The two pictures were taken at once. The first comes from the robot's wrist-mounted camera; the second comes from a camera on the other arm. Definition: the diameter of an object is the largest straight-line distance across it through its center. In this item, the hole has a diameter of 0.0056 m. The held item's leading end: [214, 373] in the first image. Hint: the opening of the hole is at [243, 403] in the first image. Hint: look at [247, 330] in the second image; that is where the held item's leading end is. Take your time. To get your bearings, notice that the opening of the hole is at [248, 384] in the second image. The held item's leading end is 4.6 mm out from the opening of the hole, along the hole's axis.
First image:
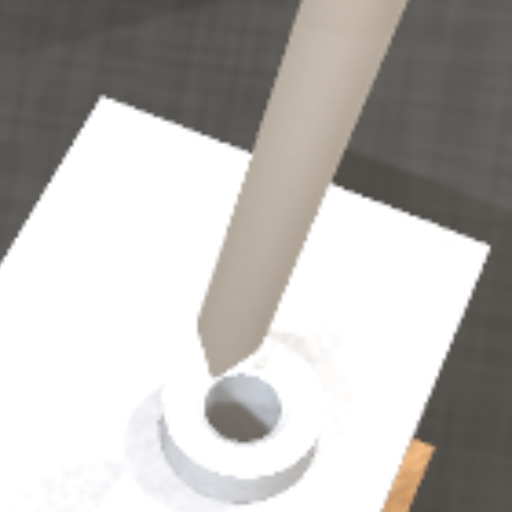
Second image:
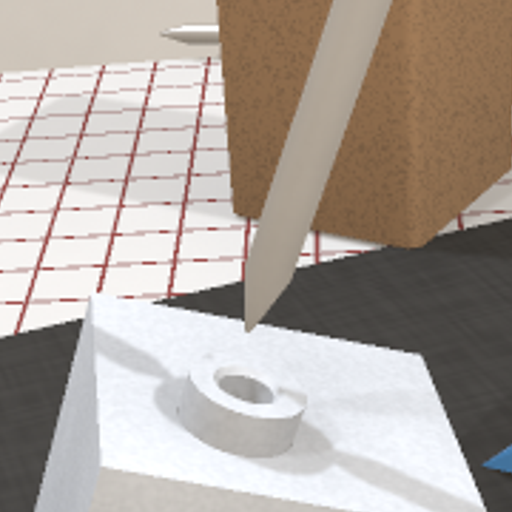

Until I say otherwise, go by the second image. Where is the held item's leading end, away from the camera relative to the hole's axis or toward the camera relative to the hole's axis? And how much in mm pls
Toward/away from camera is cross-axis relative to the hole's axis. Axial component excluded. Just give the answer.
away, 1.7 mm

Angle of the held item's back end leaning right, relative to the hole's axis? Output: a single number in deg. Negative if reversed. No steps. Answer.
+1

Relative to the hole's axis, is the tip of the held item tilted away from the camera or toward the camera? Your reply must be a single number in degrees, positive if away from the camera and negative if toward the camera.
+6
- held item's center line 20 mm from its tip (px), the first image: [271, 222]
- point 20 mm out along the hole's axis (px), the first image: [271, 248]
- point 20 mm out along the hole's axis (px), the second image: [310, 196]
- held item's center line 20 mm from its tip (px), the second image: [311, 147]
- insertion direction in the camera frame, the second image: [-0.22, 0.82, 0.52]
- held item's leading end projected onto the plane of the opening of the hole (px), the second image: [234, 371]
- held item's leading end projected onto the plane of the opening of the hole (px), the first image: [210, 404]
